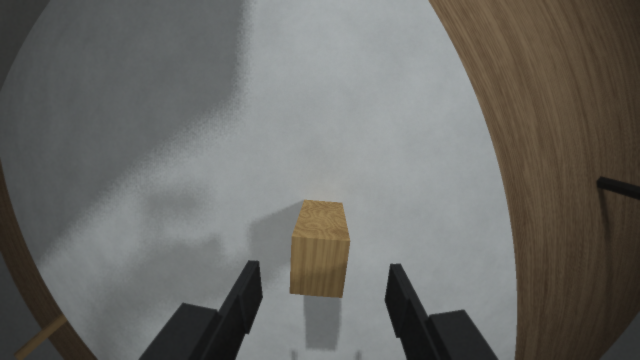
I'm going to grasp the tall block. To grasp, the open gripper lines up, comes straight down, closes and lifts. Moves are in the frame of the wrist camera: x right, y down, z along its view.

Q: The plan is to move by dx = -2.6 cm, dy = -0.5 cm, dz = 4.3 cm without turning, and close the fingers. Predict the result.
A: A finger hits the tall block on the way in.

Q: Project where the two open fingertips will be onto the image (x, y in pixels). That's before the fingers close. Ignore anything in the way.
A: [237, 247] and [332, 252]

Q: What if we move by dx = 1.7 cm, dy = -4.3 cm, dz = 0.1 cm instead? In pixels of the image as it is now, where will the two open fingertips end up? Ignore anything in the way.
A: [291, 196] and [421, 198]

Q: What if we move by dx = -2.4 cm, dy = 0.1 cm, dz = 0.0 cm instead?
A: [219, 278] and [341, 286]

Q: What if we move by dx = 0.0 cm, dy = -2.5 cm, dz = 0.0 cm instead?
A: [258, 233] and [389, 236]

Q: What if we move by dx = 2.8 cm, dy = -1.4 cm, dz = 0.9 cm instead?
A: [315, 251] and [431, 249]
